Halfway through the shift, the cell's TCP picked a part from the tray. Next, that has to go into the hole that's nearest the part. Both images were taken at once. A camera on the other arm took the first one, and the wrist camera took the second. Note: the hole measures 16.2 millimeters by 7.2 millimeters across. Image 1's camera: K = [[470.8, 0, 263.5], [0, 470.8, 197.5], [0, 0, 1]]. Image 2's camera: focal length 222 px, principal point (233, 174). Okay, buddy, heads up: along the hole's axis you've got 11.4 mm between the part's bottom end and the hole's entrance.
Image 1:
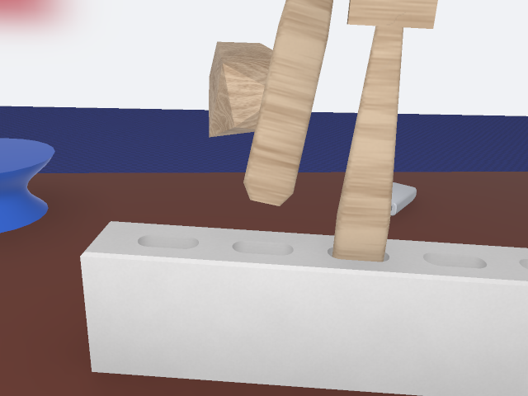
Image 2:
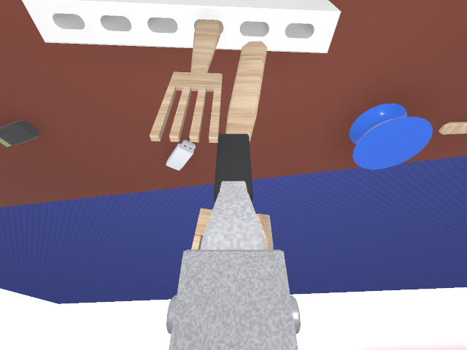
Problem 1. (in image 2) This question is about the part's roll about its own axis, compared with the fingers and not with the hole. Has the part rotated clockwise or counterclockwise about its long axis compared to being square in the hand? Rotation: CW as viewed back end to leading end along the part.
counterclockwise
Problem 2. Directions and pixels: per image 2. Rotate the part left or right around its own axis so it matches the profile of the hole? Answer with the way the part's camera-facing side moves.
right
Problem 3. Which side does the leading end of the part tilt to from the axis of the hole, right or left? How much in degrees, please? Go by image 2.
right, 14 deg
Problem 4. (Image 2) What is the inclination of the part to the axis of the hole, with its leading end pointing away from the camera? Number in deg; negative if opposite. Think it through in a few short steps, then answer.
Leading end at (255, 43)
50 mm back along its center line: (240, 122)
If it were straight, that would be at (263, 92)
The difference has a component of 28.6 px away from the camera
At about 2.08 px/mm, that's 28.6 / 2.08 = 13.8 mm
Its back end leans asin(13.8 / 50) = 16° that way, so its leading end points towards the camera
Answer: -16
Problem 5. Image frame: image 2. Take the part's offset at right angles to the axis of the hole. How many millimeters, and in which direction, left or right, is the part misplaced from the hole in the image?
0.8 mm, left
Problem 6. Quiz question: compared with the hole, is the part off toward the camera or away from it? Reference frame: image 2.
Away from it
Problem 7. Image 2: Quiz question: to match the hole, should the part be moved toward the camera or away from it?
Toward it
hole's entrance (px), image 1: (262, 247)
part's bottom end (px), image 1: (265, 202)
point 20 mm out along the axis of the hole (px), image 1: (266, 175)
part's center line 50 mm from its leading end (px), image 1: (307, 15)
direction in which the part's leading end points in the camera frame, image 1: [-0.22, 0.98, 0.02]
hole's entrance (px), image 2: (254, 29)
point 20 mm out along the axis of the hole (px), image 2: (256, 42)
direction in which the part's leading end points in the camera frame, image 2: [0.17, -0.92, 0.35]
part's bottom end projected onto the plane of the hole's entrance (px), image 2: (254, 35)
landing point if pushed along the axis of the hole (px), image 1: (262, 242)
